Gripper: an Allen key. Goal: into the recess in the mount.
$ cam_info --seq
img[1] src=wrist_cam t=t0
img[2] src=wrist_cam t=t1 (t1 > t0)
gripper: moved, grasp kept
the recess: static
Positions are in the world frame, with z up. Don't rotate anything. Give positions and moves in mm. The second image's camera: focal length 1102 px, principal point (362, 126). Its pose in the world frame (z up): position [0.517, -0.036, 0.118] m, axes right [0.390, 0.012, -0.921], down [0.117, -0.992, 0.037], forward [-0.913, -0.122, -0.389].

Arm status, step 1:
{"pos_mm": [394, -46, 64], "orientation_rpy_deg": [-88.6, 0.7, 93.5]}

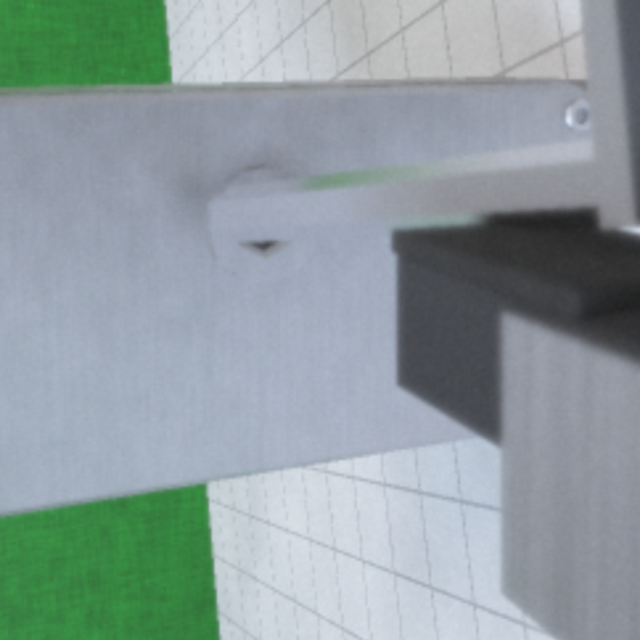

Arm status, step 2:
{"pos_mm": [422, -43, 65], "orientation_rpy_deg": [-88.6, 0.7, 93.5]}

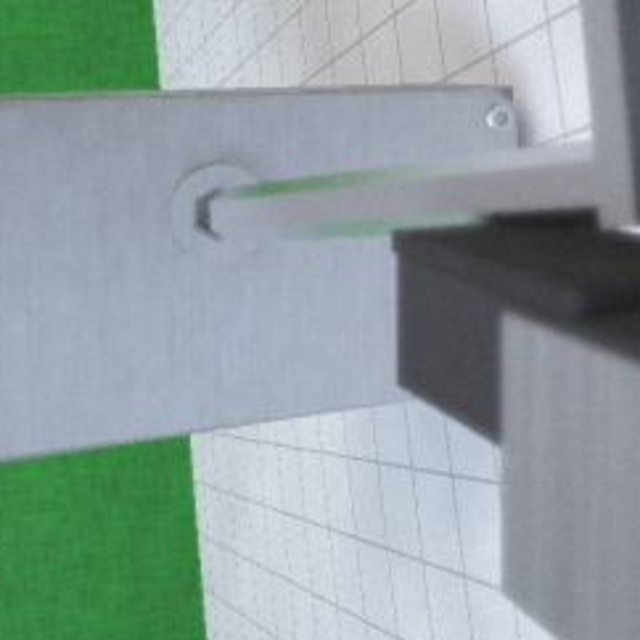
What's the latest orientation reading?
[-88.6, 0.7, 93.5]

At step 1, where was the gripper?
[394, -46, 64]
